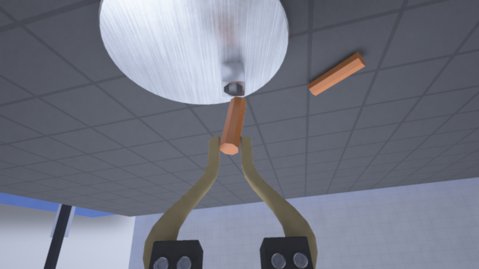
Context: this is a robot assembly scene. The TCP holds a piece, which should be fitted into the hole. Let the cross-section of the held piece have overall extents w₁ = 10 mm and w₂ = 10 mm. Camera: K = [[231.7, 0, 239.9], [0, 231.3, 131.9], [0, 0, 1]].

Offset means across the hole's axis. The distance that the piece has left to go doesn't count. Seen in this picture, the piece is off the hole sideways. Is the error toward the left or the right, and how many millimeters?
Toward the right, 2.7 mm
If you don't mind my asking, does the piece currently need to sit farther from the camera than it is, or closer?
closer
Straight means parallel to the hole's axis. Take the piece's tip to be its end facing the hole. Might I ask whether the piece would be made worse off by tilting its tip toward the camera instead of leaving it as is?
No
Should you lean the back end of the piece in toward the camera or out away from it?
away
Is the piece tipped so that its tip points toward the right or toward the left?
Its tip points toward the right.
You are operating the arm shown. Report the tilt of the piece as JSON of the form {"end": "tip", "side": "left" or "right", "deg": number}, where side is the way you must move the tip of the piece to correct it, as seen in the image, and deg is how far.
{"end": "tip", "side": "left", "deg": 11}
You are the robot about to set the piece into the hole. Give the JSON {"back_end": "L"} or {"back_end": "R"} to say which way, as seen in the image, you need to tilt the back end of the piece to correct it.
{"back_end": "R"}
